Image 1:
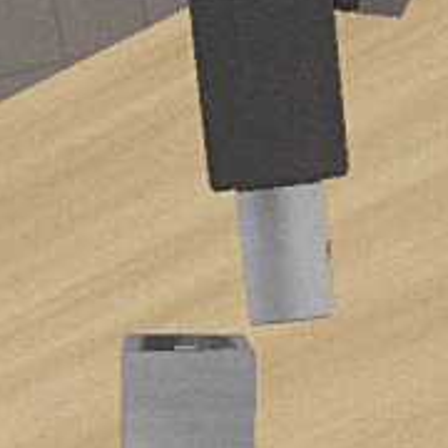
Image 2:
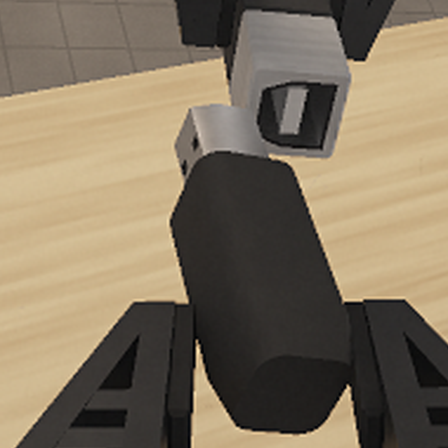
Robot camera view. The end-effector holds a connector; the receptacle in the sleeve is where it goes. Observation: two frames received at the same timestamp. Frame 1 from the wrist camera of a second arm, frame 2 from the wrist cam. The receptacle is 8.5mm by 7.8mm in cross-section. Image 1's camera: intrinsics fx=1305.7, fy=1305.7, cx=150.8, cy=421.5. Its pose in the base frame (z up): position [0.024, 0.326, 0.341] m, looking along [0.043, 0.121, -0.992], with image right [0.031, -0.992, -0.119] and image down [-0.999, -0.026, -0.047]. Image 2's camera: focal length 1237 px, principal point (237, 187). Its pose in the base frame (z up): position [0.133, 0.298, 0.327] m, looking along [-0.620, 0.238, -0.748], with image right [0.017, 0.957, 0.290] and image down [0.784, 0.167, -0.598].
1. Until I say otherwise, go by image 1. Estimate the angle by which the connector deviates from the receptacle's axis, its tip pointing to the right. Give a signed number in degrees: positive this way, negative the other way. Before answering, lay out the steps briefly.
Tip at (294, 317)
20 mm back along its center line: (271, 93)
If it were straight, that would be at (299, 91)
The difference has a component of 27.8 px to the left
At about 11.39 px/mm, that's 27.8 / 11.39 = 2.4 mm
Its tail end leans asin(2.4 / 20) = 7° that way, so its tip points to the right
Answer: 7
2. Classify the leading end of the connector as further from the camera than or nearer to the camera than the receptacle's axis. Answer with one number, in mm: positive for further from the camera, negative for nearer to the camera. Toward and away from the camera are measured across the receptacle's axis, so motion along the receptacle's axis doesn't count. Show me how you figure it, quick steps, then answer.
Image 1: tip at (294, 317), receptacle at (186, 342)
Image 2: tip at (210, 130), receptacle at (294, 115)
Let g be the gap along the axis, d the offset away from image 1's camera, and s the offset to the right in image 1
s ≈ 9.7 mm
In image 1 it looks 2.3 mm out along the axis: 0.99 g + 0.15 d - 0.01 s = 2.3
In image 2 it looks -0.4 mm out along the axis: 0.57 g + 0.74 d - 0.35 s = -0.4
Solving: g = 2.0 mm, d = 2.5 mm
Answer: 2.5
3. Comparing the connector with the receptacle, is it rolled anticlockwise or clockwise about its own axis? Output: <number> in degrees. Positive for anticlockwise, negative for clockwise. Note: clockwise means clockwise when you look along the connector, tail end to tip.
-12
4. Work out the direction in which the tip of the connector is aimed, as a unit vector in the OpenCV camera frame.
[0.12, 0.98, 0.17]
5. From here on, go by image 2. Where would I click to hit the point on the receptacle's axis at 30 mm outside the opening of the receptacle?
(332, 285)
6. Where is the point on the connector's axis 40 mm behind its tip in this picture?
(291, 393)
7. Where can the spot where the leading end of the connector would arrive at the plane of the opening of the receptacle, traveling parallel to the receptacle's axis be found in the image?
(209, 120)
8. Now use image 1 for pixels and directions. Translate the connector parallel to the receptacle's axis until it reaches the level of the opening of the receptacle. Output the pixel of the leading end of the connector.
(294, 339)
